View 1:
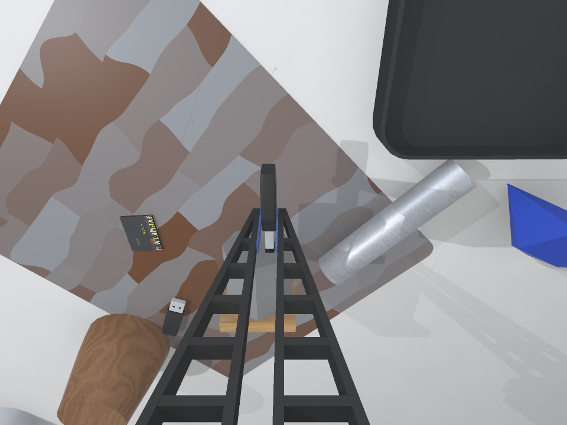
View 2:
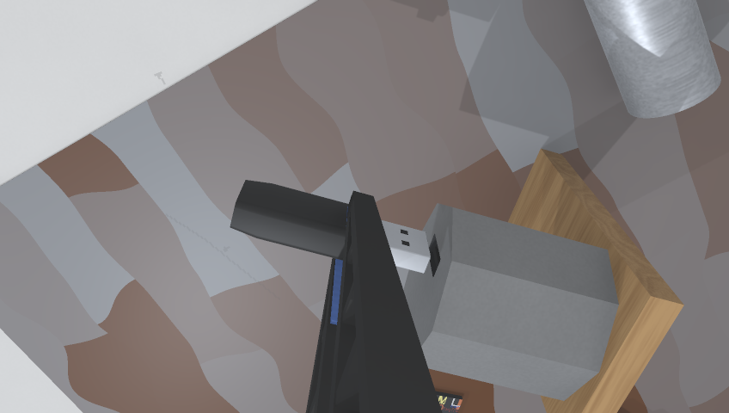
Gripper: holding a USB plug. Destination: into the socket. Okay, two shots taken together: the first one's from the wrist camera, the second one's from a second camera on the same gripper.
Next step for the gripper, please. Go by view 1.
It's lined up and straight, so guide it straight in.
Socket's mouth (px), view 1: (270, 245)
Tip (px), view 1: (270, 242)
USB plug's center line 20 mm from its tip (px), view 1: (269, 211)
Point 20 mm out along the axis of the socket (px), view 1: (269, 214)
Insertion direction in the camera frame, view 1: [0.00, 0.86, 0.51]
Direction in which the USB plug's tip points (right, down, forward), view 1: [0.00, 0.86, 0.51]
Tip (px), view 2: (425, 252)
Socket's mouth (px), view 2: (433, 254)
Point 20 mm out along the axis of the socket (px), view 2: (349, 232)
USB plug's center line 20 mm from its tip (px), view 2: (341, 230)
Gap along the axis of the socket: 2.0 mm
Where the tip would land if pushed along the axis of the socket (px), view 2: (433, 254)
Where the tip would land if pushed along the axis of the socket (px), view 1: (270, 245)
